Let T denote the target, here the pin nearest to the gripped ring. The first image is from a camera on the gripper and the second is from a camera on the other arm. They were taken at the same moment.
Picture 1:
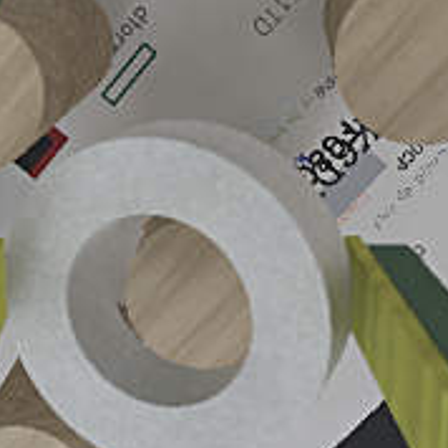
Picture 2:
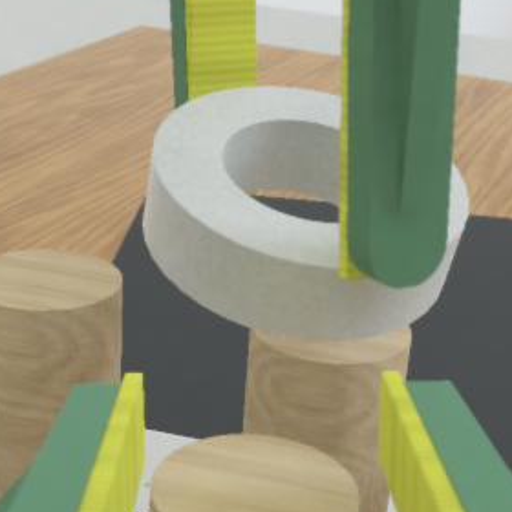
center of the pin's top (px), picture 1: [205, 295]
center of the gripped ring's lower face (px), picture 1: [192, 281]
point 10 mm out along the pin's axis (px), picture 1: [197, 326]
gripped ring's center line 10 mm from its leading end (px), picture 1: [157, 311]
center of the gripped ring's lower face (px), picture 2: [294, 240]
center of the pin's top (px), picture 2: [331, 326]
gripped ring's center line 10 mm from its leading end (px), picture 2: [311, 172]
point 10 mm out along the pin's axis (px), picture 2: [338, 254]
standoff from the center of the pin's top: 13 mm
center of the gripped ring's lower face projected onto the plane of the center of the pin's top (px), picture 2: [286, 334]
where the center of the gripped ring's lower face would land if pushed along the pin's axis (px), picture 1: [202, 245]

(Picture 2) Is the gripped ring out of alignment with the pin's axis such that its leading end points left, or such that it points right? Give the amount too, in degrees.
7° left

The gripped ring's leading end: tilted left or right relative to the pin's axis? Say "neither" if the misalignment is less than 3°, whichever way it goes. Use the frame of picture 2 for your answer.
left

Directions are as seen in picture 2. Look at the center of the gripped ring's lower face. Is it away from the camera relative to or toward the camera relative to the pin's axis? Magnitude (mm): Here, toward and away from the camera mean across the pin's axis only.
4 mm toward

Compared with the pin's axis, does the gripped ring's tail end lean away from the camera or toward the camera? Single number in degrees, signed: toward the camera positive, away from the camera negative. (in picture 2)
14

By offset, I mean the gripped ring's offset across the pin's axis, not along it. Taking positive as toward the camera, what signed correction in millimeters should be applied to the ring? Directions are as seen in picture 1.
-6 mm

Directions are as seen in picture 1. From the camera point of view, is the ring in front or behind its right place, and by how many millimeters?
In front, 6 mm
